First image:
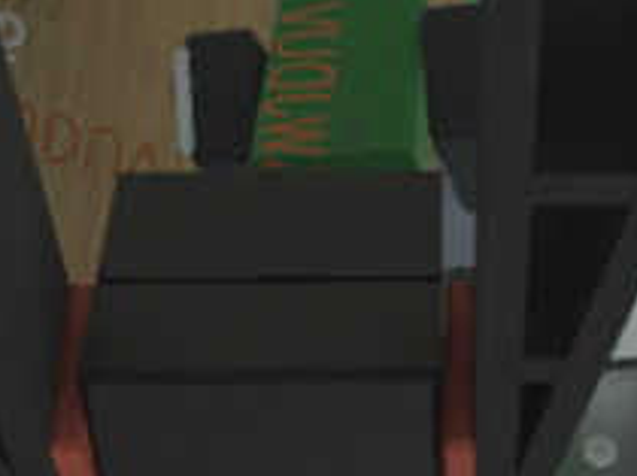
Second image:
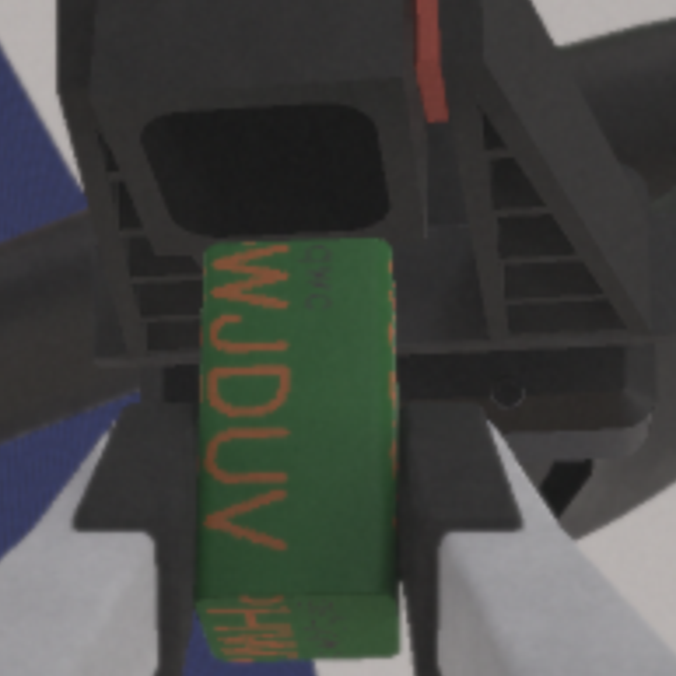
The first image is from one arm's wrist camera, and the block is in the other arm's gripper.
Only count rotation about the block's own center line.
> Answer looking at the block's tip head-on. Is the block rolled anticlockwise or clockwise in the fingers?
clockwise

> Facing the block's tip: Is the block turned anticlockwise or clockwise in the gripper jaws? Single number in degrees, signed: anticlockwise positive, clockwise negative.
-4

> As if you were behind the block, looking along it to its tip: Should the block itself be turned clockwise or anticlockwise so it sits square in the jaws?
clockwise
